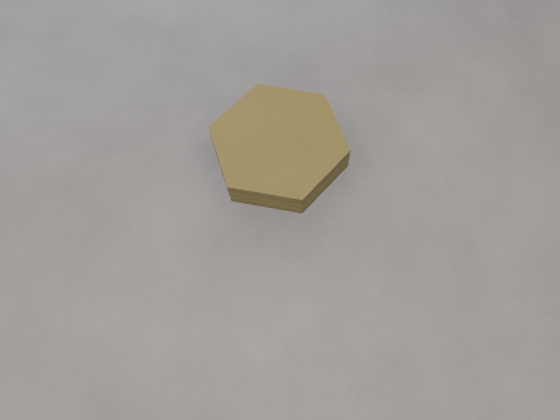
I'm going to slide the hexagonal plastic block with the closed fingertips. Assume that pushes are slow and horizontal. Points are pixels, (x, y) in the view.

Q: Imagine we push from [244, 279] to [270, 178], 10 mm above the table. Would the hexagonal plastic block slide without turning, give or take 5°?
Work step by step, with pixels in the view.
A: In the view, it goes mostly up.
The center of mass is at [279, 146].
The push's line passes through the center of mass.
Pushing up, through the center of mass, slides it with almost no turn.
Answer: Yes
